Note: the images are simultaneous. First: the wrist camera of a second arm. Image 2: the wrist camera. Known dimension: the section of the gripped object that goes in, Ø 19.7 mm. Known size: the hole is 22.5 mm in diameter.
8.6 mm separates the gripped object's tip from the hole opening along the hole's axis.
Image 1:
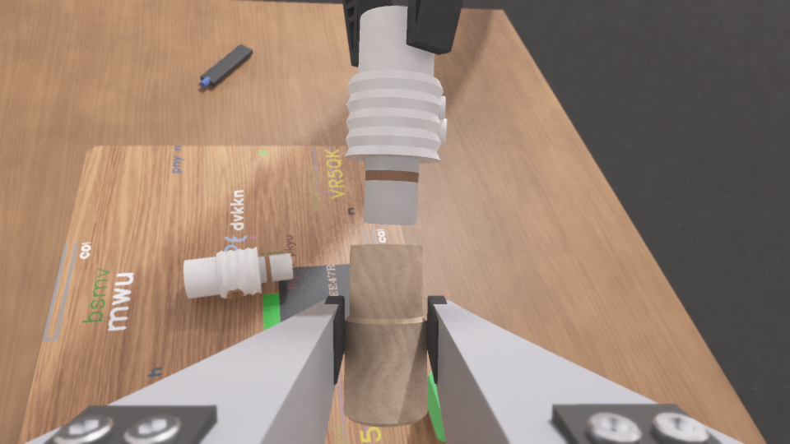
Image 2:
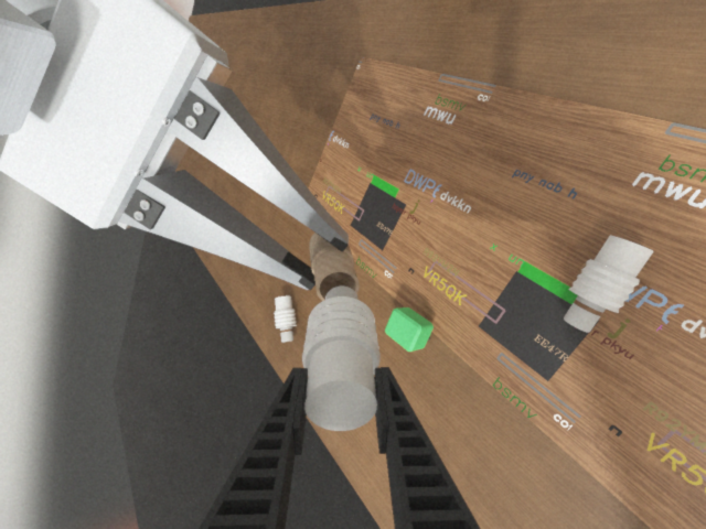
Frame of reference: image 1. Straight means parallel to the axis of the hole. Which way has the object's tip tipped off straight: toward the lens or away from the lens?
Away from the lens, by 9°.
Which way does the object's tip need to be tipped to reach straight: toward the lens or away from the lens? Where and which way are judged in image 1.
Toward the lens, by 9°.
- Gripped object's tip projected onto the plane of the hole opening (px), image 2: (340, 291)
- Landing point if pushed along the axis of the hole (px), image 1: (390, 246)
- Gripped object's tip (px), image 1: (390, 223)
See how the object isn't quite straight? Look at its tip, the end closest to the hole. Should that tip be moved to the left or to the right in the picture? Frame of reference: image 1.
Right
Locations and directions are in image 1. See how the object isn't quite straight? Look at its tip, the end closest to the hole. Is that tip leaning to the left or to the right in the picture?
Left
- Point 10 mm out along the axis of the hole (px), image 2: (340, 297)
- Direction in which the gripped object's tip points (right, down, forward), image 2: [-0.03, -0.43, 0.90]
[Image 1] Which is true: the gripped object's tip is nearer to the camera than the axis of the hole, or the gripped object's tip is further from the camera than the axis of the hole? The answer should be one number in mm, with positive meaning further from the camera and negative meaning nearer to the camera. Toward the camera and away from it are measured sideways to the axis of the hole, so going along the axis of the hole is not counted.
2.7
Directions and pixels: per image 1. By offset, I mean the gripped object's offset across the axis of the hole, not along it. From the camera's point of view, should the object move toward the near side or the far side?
Toward the near side.
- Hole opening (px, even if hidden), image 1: (386, 246)
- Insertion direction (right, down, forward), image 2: [-0.17, -0.48, 0.86]
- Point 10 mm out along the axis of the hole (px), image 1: (386, 218)
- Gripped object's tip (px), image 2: (341, 299)
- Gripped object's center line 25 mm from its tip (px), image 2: (341, 326)
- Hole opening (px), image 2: (337, 287)
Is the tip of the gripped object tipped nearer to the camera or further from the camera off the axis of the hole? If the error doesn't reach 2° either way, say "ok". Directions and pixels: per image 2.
Further
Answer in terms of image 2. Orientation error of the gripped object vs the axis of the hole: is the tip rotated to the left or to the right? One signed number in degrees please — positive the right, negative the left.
7
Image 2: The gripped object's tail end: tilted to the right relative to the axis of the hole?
No
